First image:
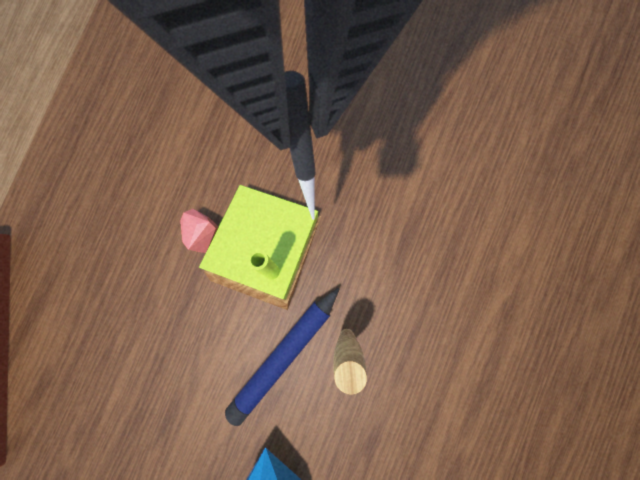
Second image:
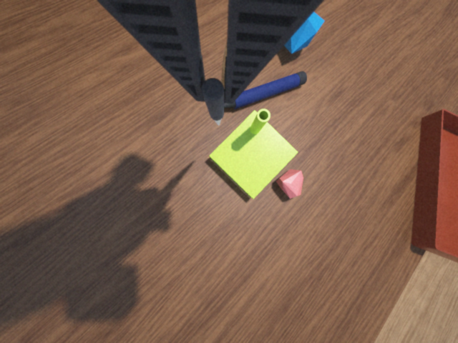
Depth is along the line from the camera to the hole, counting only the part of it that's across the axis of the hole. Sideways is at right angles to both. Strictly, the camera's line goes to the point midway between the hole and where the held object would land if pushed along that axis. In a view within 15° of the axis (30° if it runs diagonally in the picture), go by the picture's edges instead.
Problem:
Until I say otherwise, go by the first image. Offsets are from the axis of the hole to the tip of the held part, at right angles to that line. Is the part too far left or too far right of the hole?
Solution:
right

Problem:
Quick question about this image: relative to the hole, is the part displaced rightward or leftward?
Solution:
It's displaced rightward.

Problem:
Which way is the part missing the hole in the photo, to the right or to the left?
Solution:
It's missing it to the right.

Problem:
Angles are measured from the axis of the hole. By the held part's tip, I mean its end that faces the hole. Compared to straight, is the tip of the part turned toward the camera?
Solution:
Yes

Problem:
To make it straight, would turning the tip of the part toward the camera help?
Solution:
No

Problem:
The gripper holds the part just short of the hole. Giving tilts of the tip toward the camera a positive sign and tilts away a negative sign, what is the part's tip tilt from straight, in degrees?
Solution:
+8°

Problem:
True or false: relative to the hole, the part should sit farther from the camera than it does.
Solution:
False

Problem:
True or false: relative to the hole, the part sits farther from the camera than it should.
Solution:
True

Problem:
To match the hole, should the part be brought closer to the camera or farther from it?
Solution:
Closer
